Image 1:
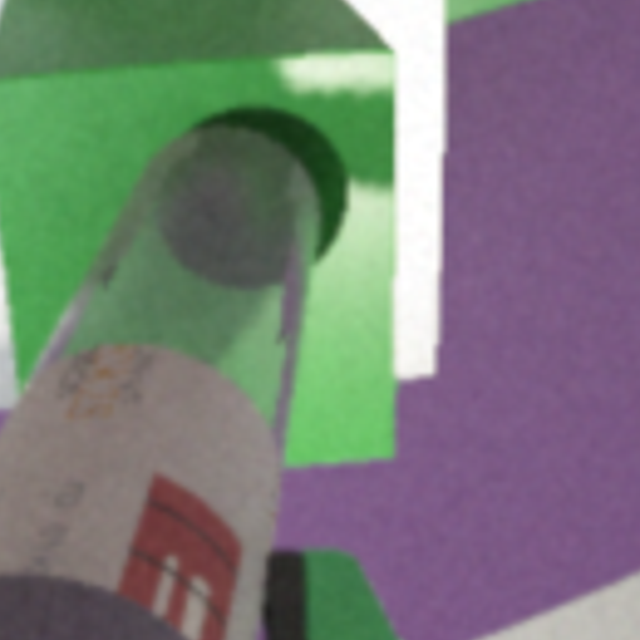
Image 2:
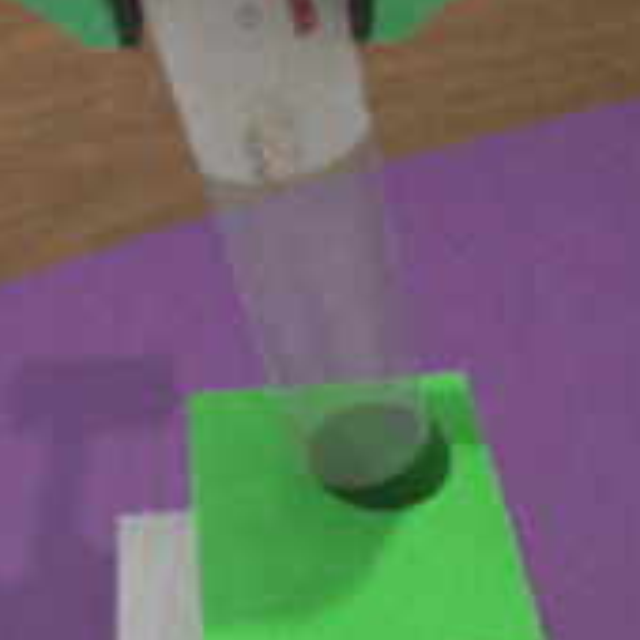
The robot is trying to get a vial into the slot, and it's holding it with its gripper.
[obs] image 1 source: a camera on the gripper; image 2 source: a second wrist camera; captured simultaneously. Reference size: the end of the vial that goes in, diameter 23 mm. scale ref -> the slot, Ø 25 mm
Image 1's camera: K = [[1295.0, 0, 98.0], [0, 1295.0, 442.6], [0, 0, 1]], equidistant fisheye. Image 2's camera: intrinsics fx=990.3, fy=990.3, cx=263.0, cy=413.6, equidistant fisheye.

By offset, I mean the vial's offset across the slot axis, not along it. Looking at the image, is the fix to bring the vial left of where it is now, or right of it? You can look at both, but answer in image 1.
The fix is to bring it right.
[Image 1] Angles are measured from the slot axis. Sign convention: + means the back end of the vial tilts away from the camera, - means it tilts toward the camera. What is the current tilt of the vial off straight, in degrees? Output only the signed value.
-4
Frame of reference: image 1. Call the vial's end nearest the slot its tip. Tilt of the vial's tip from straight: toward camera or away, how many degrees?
Away, 4°
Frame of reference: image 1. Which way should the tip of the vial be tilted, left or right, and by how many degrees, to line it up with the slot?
Left, 11 degrees
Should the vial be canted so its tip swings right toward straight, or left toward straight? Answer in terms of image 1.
Left
